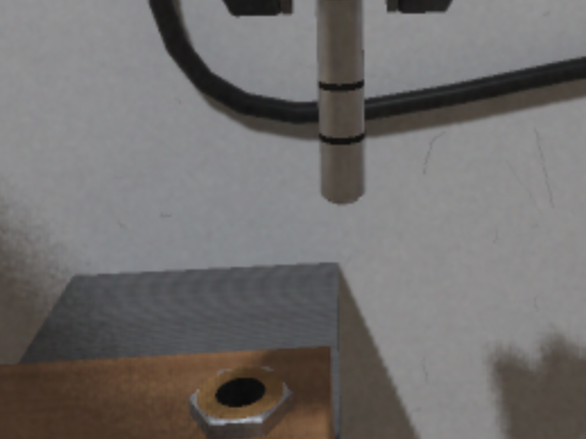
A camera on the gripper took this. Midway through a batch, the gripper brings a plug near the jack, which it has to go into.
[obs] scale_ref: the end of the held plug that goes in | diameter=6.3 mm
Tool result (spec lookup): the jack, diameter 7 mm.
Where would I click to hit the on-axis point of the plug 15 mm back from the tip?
(341, 95)
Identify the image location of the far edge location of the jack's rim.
(241, 378)
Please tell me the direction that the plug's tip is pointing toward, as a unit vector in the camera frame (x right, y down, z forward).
[0.01, 0.98, 0.20]
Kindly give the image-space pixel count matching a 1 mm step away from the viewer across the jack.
4.2
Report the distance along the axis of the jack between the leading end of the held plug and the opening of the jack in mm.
25.8 mm
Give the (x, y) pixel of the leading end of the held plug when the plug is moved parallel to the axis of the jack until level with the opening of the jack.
(349, 364)
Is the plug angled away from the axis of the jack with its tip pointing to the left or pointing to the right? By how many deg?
left, 1°
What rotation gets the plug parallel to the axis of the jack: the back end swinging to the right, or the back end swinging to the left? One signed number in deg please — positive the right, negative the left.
-1
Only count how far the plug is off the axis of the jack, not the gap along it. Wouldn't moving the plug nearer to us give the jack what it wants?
Yes
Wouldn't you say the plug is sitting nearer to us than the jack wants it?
No
